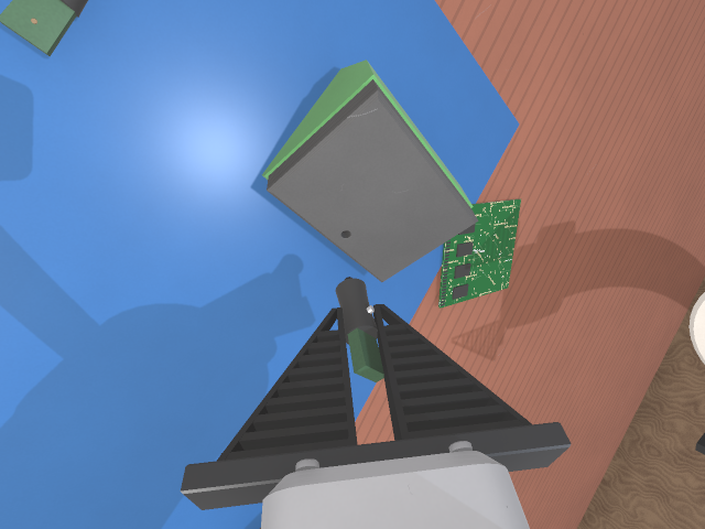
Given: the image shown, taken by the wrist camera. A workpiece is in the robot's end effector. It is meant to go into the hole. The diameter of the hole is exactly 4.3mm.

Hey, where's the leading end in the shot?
(348, 280)

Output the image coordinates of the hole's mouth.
(346, 234)

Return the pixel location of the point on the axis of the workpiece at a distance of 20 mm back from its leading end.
(358, 321)

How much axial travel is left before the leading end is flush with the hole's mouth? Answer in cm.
2.3 cm

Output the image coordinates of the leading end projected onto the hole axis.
(351, 273)

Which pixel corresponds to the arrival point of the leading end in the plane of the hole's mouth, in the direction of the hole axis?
(343, 241)

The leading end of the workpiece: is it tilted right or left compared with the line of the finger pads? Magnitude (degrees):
Left, 4.2 degrees

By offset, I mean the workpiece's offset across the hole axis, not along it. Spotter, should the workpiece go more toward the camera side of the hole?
Yes

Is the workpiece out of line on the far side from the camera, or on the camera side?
On the far side from the camera, 3 mm.

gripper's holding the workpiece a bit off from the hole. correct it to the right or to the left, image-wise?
to the right

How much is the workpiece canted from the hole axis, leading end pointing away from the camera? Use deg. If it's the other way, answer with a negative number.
-0.7

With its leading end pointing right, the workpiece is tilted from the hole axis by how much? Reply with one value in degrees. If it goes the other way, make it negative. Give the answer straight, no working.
-4.2

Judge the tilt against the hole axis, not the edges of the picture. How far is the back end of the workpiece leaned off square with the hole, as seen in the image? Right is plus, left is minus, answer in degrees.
4.2°

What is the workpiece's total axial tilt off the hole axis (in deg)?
4.2 degrees
